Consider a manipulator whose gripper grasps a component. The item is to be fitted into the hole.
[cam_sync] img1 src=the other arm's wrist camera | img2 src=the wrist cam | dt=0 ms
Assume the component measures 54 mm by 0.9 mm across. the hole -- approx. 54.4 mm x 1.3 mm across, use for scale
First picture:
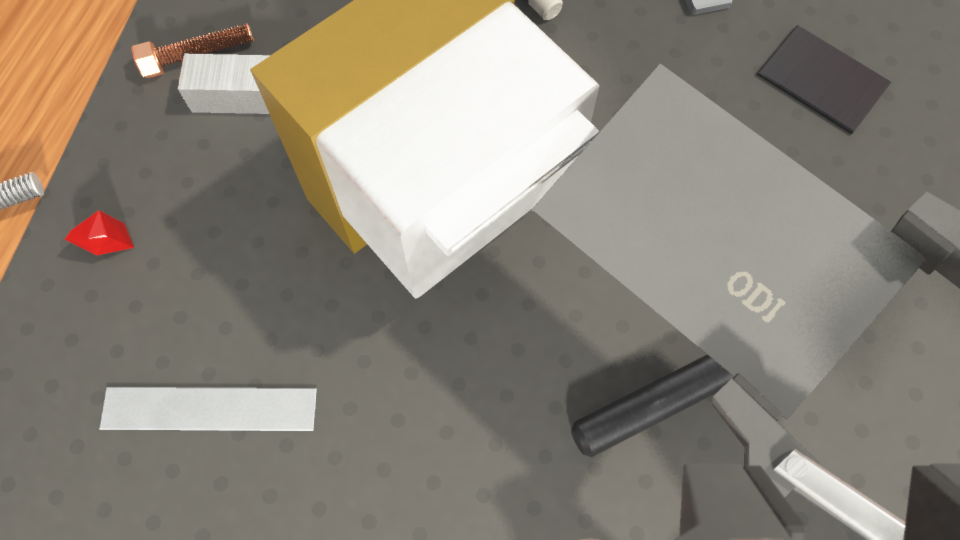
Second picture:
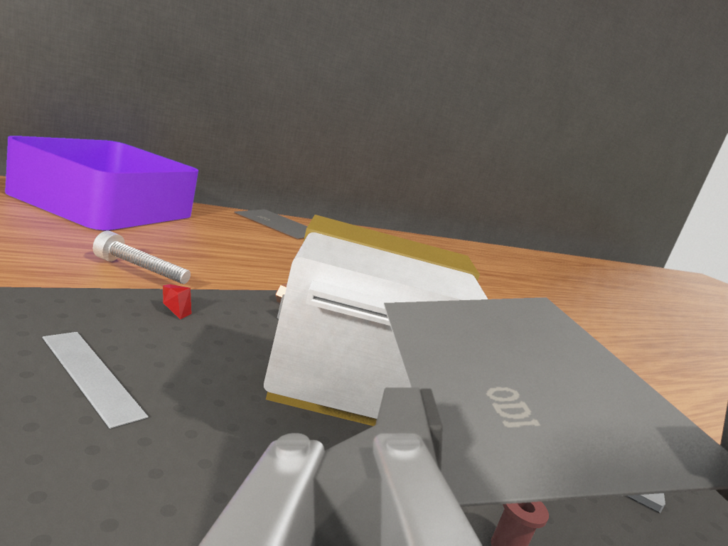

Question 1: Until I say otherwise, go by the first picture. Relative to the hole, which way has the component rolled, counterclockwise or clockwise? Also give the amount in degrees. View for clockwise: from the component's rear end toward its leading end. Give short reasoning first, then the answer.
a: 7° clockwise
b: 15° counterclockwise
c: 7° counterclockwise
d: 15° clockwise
Across its leading end, its midline runs from (535, 205) to (656, 67)
Matched to the hole, that would run from (534, 196) to (653, 79)
So it's rolled about 15° counterclockwise
Answer: b
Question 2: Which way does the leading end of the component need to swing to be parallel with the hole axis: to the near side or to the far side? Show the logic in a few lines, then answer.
If it were straight, the component would be seen about 73° from end-on
It's seen about 75° from end-on
Its rear end leans 75 - 73 = 2° to the far side, so its leading end points to the near side
Answer: Far side
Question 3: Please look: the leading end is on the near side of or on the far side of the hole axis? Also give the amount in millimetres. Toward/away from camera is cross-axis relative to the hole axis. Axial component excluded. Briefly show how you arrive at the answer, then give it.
The first picture: leading end at (595, 136), hole at (525, 192)
The second picture: leading end at (465, 301), hole at (390, 318)
Let g be the gap along the axis, d the offset away from the first picture's camera, and s the offset downward in the first picture
s ≈ -25.2 mm
In the first picture it looks 2.5 mm out along the axis: 0.95 g + 0.31 d + 0.02 s = 2.5
In the second picture it looks -3.9 mm out along the axis: 0.39 g + 0.92 d + 0.06 s = -3.9
Solving: g = 4.7 mm, d = -4.6 mm
Answer: 4.6 mm to the near side
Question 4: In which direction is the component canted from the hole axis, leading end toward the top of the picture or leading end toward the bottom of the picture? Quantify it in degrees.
6° down
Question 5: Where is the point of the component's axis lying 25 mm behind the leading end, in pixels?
(666, 191)
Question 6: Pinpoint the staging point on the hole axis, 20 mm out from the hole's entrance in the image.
(572, 241)
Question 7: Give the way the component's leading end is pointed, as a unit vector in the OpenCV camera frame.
[-0.73, -0.64, 0.25]
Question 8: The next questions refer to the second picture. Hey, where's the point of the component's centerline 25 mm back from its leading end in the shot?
(490, 334)
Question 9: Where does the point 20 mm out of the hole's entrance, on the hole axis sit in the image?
(392, 343)
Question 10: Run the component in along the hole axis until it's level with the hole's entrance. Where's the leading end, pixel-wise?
(463, 296)
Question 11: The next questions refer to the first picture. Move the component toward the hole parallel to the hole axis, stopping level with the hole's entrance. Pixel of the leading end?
(584, 125)
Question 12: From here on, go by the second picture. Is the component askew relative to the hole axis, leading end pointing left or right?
Left
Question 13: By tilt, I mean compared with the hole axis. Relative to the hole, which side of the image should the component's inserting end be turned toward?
Right
